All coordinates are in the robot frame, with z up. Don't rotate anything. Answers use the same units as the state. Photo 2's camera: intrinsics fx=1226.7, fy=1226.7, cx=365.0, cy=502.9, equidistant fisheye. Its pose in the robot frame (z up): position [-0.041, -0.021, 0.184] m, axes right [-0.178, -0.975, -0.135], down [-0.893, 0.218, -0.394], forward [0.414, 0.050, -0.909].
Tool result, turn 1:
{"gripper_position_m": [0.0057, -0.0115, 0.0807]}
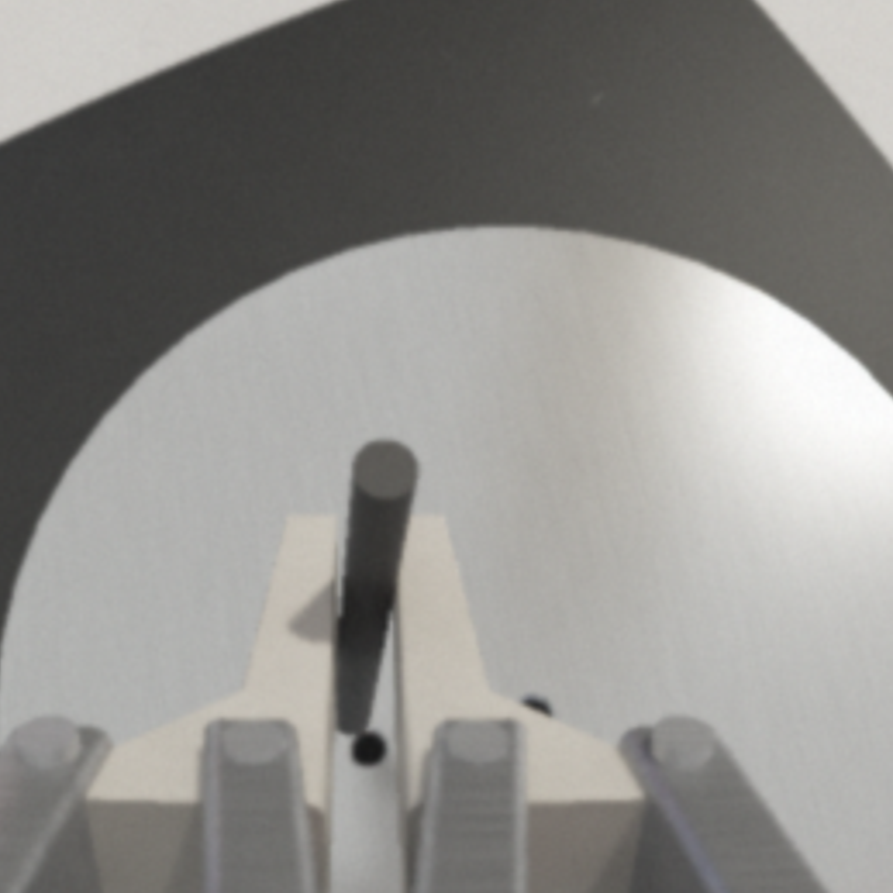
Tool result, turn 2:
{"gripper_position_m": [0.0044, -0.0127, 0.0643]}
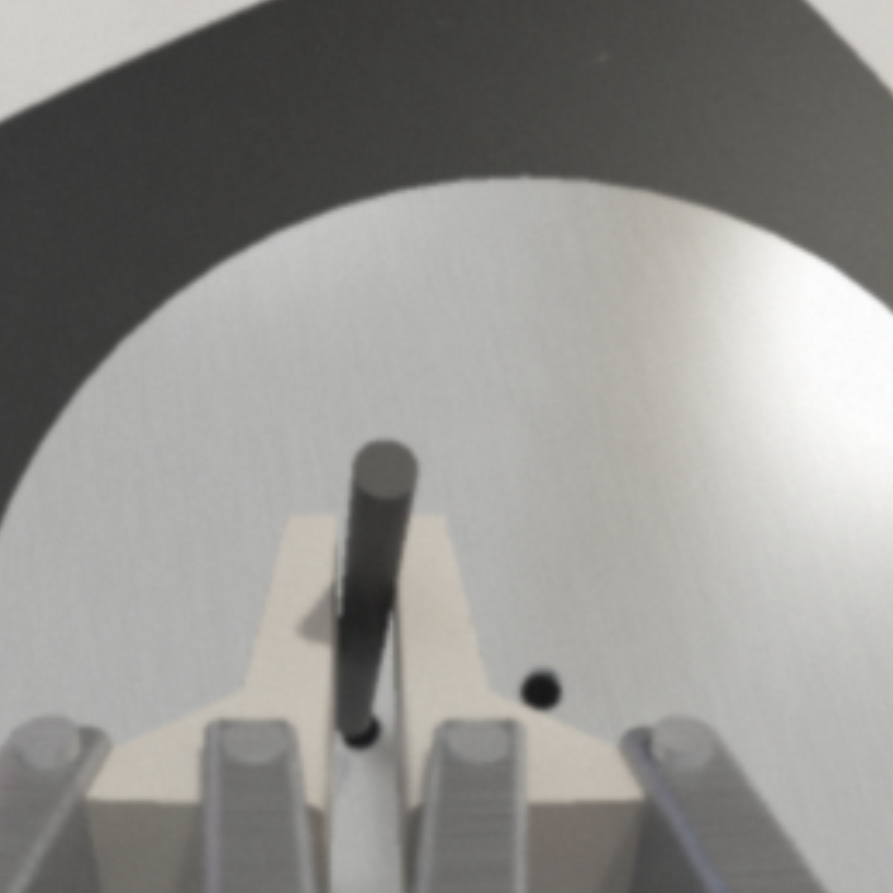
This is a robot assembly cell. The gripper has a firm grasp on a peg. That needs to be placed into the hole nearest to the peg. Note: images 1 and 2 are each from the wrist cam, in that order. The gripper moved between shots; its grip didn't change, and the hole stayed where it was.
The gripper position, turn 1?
[0.0057, -0.0115, 0.0807]

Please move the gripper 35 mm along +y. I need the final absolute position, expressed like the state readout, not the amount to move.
[0.0044, 0.0223, 0.0643]
